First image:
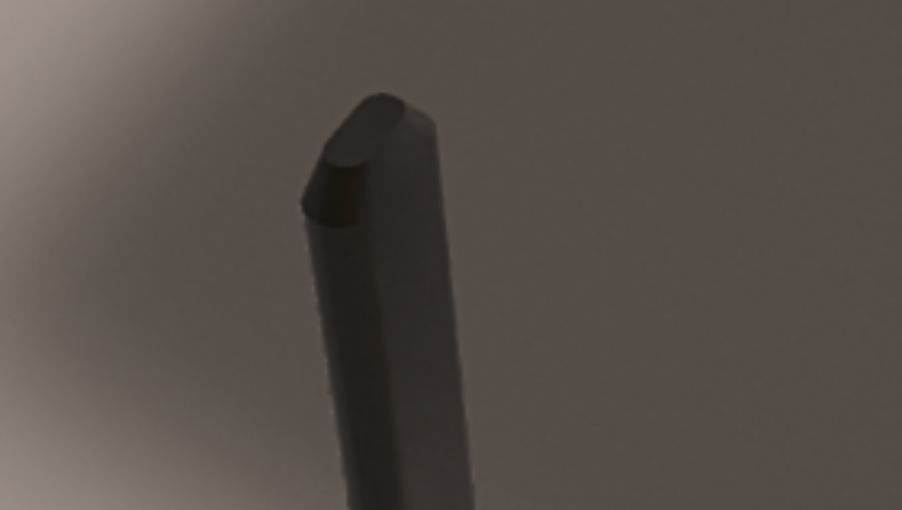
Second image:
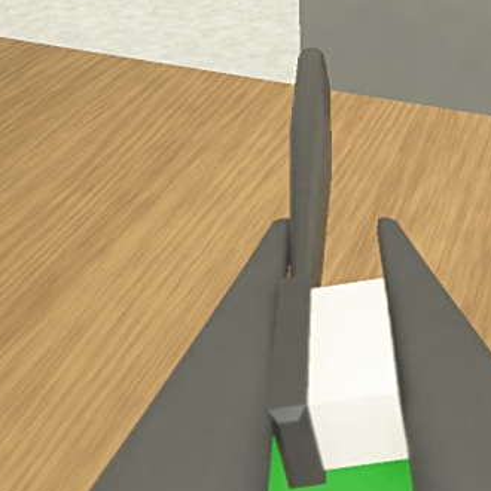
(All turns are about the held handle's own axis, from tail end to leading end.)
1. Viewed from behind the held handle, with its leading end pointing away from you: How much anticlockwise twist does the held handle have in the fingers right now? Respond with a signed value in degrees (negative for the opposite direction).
9.9
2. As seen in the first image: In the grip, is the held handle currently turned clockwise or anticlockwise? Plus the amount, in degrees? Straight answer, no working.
9.9° clockwise
